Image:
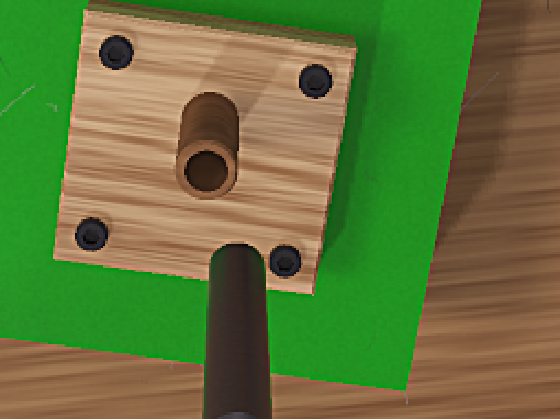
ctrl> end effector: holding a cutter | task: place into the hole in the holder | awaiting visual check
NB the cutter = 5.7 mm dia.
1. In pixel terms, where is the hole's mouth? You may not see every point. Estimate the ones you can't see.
(206, 171)
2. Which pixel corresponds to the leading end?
(236, 265)
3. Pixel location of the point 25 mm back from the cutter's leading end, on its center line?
(237, 404)
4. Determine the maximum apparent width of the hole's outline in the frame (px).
44 px
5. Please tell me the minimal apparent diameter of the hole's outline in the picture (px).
41 px
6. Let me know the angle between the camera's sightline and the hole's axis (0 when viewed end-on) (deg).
22°
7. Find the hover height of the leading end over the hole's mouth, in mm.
44.8 mm
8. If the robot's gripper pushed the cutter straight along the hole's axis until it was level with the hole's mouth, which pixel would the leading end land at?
(238, 113)
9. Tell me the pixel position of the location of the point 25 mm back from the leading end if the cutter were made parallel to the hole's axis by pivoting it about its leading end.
(235, 404)
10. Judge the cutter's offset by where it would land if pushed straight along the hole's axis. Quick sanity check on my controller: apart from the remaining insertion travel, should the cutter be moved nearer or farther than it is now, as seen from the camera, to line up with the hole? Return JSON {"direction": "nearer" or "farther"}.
{"direction": "farther"}
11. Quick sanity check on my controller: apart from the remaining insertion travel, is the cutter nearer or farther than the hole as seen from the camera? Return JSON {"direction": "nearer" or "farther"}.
{"direction": "nearer"}
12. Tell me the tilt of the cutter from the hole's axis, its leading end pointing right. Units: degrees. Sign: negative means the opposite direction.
0
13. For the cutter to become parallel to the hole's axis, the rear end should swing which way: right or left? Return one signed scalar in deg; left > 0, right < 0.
0
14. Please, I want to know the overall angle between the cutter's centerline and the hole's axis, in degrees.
0°
